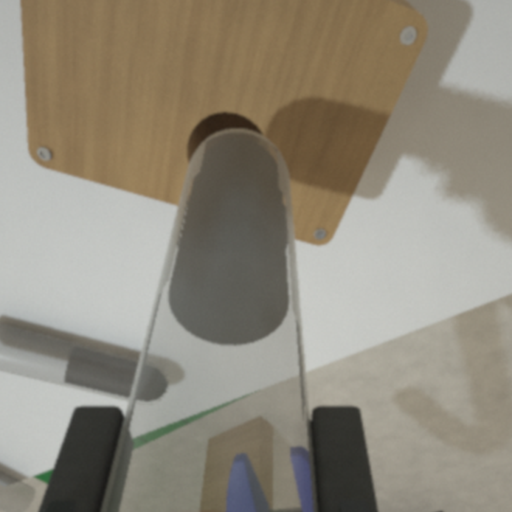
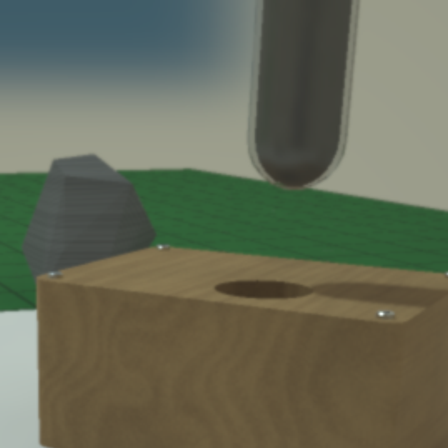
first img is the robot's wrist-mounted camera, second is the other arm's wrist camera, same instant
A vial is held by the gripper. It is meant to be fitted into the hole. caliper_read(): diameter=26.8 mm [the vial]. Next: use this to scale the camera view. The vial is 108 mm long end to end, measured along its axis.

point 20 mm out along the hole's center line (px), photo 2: (267, 216)
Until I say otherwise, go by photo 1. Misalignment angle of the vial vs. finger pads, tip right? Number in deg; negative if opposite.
0
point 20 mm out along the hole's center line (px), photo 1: (223, 183)
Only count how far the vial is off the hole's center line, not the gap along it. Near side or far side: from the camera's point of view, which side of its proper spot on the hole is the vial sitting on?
Near side
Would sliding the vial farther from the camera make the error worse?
No
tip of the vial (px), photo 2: (292, 188)
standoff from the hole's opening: 26.7 mm
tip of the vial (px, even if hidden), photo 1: (240, 163)
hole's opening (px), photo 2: (263, 289)
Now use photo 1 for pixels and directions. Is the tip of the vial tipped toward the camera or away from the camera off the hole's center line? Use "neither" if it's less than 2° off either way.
neither
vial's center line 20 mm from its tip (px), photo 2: (298, 113)
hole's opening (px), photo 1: (228, 156)
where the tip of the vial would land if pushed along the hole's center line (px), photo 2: (287, 284)
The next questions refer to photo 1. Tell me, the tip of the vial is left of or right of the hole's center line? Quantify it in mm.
3.9 mm right
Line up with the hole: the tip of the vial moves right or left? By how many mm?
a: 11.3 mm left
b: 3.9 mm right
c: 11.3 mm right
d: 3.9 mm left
d
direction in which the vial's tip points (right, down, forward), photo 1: [0.00, -0.72, 0.69]
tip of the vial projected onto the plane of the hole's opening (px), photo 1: (244, 128)
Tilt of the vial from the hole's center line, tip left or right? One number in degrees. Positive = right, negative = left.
-1
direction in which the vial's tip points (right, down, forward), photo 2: [-0.02, 0.95, 0.32]
